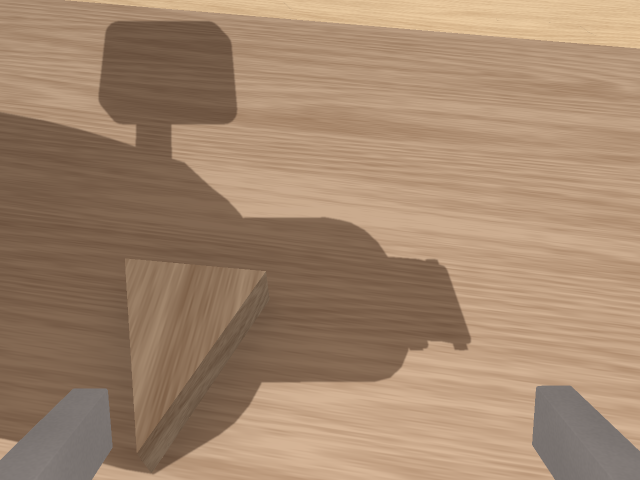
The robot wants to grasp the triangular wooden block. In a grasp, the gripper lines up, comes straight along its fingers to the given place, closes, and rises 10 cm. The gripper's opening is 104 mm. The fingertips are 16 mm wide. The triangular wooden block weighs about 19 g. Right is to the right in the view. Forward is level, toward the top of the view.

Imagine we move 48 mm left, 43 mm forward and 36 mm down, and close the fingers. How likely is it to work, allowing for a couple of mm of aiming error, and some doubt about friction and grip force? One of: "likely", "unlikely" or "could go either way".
likely

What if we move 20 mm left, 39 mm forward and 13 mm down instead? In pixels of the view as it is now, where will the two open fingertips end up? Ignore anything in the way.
(84, 310) and (425, 308)

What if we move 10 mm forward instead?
(119, 380) and (525, 377)
